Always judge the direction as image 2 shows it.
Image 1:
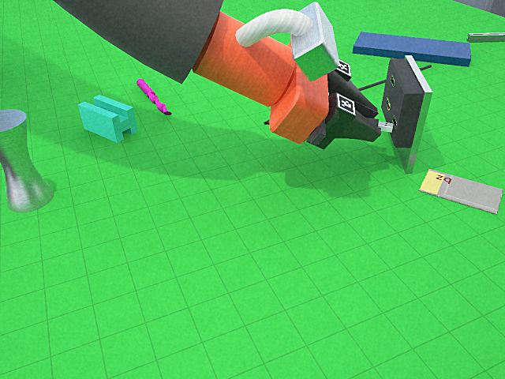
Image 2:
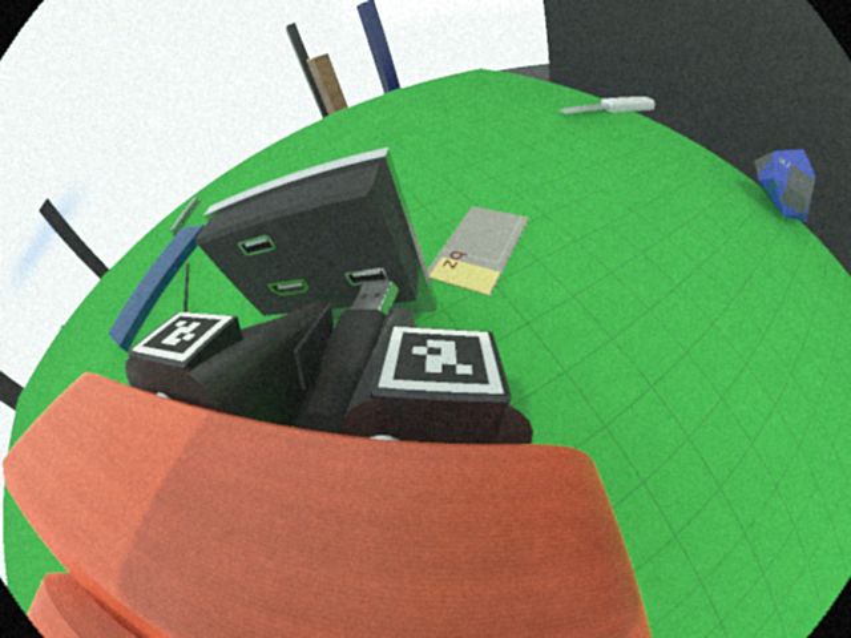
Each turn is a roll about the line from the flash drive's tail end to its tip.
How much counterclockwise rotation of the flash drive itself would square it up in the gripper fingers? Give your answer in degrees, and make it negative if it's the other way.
-27
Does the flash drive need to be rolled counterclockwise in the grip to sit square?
no
